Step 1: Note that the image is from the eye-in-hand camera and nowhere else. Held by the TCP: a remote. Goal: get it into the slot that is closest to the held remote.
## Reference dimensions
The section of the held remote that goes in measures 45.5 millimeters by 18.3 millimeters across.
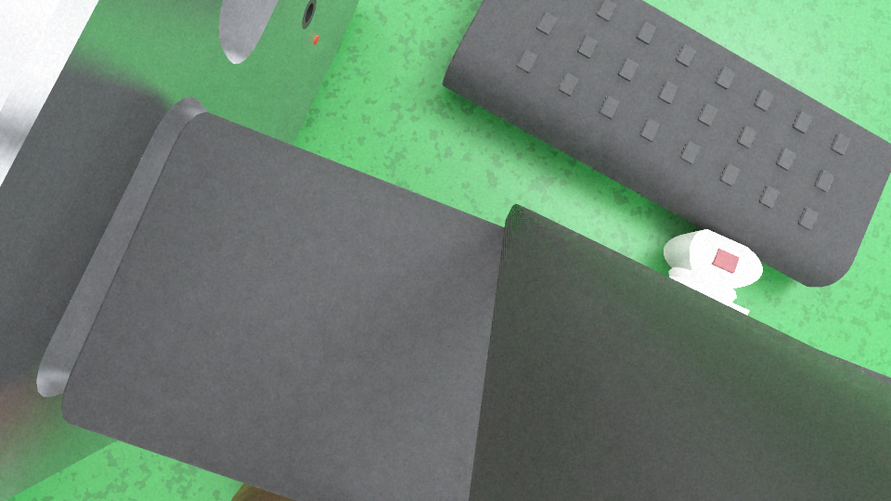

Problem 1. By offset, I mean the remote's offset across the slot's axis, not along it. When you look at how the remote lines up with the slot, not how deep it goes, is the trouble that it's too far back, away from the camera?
No
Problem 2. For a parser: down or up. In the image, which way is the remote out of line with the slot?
down
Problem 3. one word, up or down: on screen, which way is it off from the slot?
down
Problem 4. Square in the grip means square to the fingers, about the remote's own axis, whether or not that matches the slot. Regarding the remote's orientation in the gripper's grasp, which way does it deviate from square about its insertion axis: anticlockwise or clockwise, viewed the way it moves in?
Clockwise
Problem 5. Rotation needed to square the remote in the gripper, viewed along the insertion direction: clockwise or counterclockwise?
Counterclockwise
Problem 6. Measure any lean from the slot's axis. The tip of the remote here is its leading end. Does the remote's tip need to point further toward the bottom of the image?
No
